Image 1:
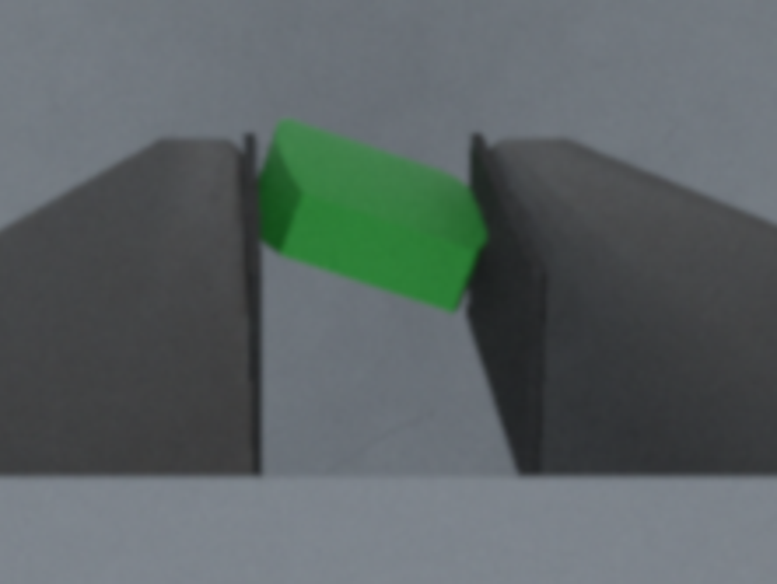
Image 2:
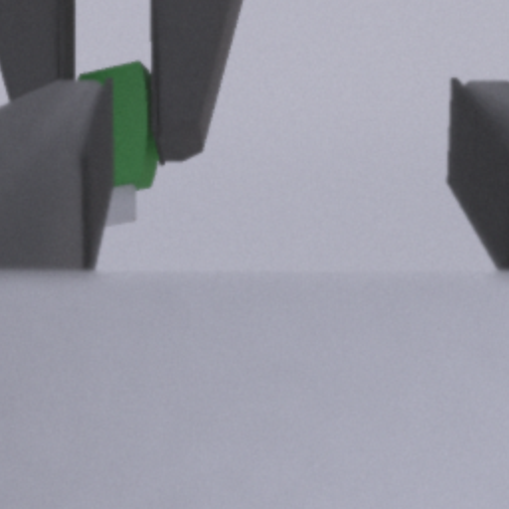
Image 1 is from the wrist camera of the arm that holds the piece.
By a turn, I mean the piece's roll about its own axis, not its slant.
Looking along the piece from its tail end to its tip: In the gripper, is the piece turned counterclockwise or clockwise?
Clockwise
